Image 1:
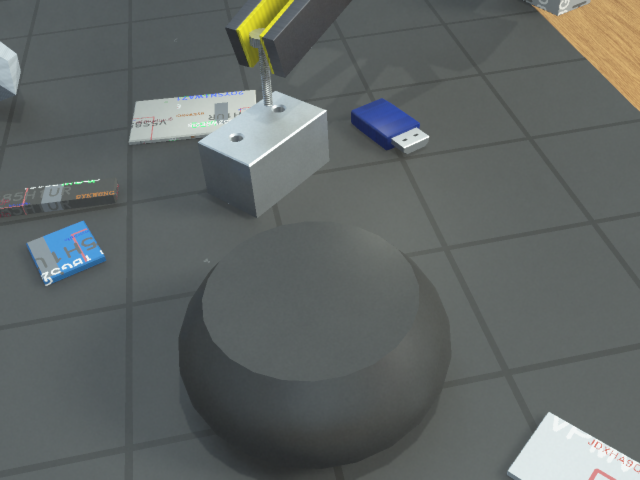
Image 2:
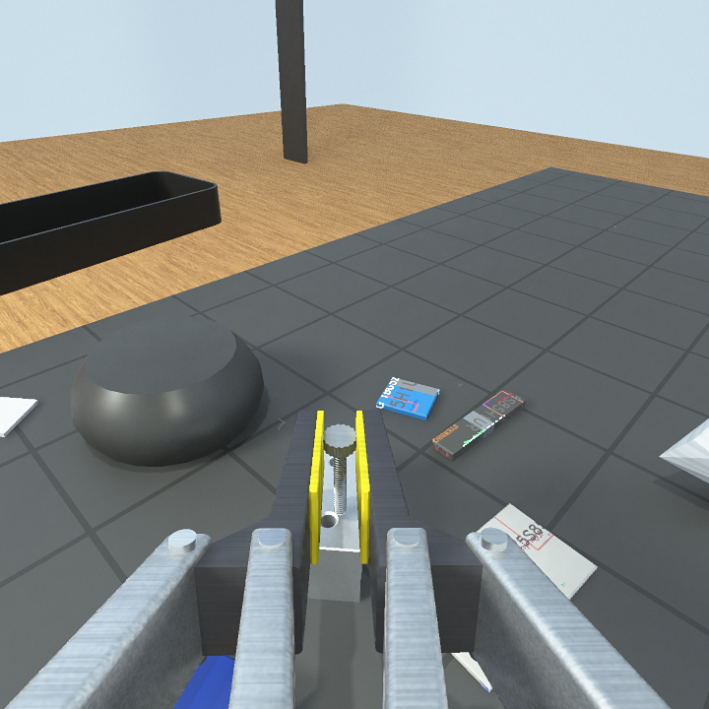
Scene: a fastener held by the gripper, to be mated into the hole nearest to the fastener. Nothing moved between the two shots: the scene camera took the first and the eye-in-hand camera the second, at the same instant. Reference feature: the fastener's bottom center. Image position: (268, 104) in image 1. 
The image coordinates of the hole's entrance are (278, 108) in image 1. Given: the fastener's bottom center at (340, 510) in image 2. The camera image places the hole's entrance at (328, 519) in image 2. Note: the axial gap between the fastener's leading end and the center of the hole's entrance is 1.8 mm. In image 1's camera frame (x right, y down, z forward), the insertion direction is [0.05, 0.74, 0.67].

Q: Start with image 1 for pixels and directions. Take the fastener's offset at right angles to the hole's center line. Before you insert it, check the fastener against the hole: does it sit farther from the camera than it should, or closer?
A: Farther

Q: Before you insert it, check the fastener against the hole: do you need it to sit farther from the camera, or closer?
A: Closer

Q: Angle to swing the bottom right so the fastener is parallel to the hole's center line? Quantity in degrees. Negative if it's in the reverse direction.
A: +1
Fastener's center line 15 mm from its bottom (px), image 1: (265, 71)
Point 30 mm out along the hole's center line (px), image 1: (271, 41)
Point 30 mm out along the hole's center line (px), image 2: (327, 447)
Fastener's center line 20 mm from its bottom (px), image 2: (339, 464)
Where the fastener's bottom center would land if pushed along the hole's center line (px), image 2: (340, 514)
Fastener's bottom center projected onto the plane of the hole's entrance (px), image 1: (268, 108)
